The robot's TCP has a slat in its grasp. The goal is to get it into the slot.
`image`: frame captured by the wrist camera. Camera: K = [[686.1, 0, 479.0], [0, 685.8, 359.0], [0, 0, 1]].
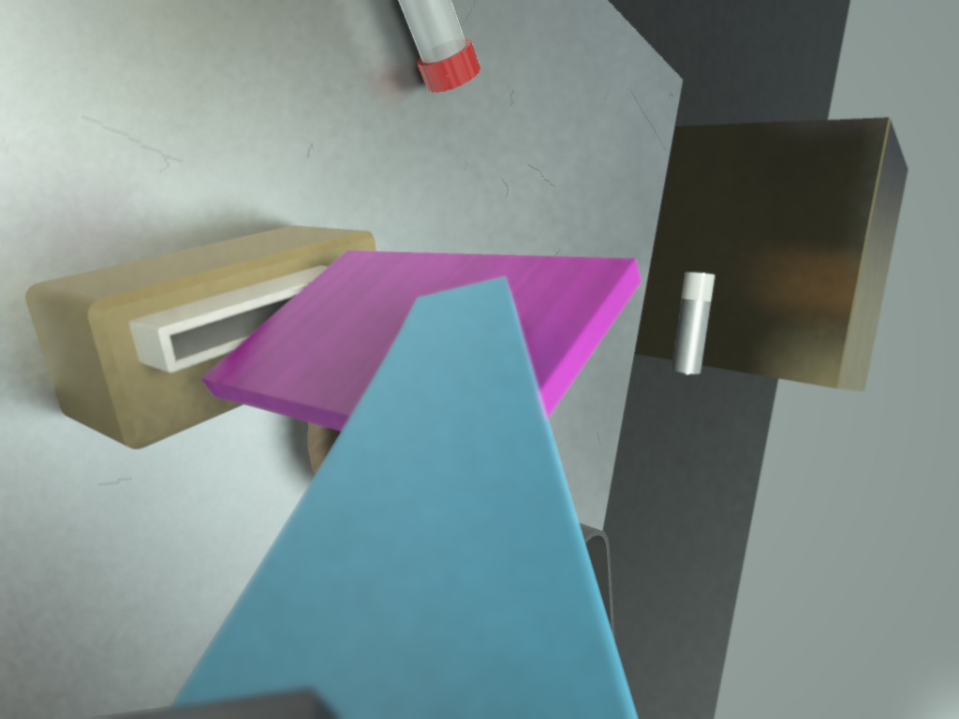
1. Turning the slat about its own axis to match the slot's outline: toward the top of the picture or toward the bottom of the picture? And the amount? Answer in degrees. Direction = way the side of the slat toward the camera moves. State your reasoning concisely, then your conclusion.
Across its tip, its midline runs from (279, 308) to (290, 326)
Matched to the slot, that would run from (282, 307) to (287, 328)
So it's rolled about 21° toward the bottom of the picture
So: 21° up
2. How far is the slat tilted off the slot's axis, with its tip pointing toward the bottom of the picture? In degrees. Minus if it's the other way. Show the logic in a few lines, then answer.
Tip at (285, 317)
50 mm back along its center line: (459, 340)
If it were straight, that would be at (460, 354)
The difference has a component of 13.1 px toward the top of the picture
At about 5.71 px/mm, that's 13.1 / 5.71 = 2.3 mm
Its tail end leans asin(2.3 / 50) = 3° that way, so its tip points toward the bottom of the picture
So: +3
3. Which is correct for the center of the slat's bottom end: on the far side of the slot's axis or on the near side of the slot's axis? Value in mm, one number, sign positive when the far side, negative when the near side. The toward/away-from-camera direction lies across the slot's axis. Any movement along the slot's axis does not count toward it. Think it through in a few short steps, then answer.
Tip at (285, 317), slot at (272, 315)
Gap along the axis ≈ 2.2 mm
Pushed straight in, it lands at (278, 316)
Its miss has a component of 6.5 px to the far side
Scale that way ≈ 3.82 px/mm
Offset = 6.5 / 3.82 = 1.7 mm
So: +1.7
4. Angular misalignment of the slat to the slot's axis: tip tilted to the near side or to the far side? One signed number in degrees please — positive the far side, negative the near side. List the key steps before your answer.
If it were straight, the slat would be seen about 37° from end-on
It's seen about 36° from end-on
Its tail end leans 37 - 36 = 1° to the near side, so its tip points to the far side
So: +1
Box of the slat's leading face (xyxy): [200, 250, 355, 396]
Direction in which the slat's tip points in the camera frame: [-0.78, -0.12, 0.61]
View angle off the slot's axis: 36°
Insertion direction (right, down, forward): [-0.79, -0.16, 0.60]
